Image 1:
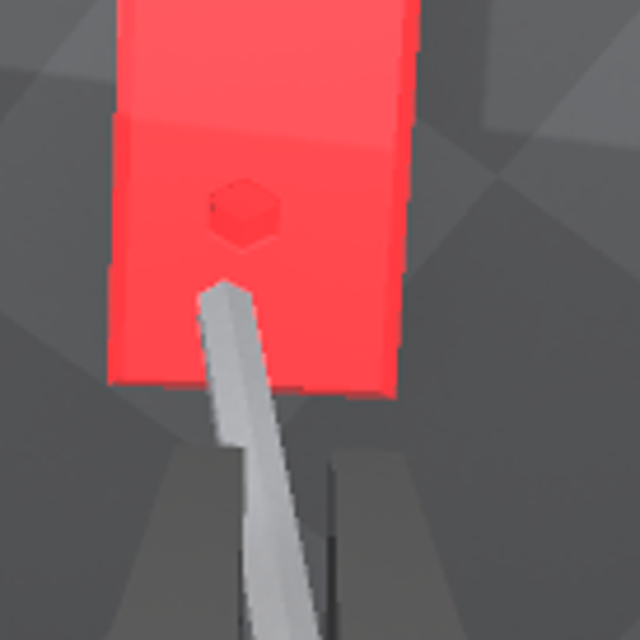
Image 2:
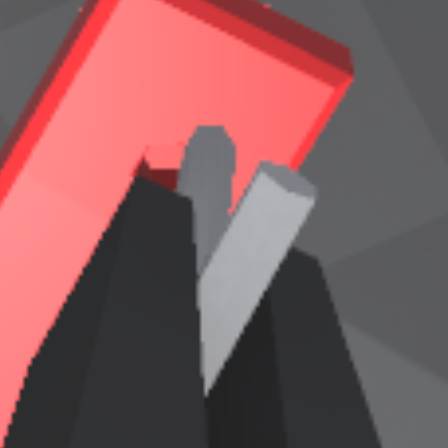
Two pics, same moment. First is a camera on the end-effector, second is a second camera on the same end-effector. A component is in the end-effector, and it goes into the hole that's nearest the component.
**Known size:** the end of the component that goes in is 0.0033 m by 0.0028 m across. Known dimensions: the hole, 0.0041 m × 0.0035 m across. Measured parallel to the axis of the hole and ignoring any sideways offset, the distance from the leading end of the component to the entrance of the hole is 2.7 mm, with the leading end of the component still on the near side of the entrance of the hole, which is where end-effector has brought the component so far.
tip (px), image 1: (223, 305)
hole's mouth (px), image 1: (243, 216)
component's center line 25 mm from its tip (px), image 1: (275, 595)
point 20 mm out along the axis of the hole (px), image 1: (236, 389)
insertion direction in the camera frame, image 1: [0.04, -0.27, 0.96]
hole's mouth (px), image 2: (167, 173)
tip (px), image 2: (210, 148)
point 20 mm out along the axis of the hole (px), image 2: (165, 350)
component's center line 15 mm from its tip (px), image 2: (196, 241)
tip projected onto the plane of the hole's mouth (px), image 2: (210, 127)
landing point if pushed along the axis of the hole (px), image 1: (224, 283)
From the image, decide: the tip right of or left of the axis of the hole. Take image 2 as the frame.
right
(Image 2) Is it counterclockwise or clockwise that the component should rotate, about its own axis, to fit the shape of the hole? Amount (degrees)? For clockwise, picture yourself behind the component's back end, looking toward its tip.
clockwise, 1°
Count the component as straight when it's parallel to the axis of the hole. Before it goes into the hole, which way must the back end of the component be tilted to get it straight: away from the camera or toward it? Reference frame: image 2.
The back end must be tilted 8° away from the camera.
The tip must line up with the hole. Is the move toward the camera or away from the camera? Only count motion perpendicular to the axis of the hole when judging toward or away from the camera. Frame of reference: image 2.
away
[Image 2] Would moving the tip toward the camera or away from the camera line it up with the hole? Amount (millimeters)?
away, 3.1 mm
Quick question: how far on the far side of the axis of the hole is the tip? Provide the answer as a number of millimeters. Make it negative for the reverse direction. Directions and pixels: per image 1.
4.0
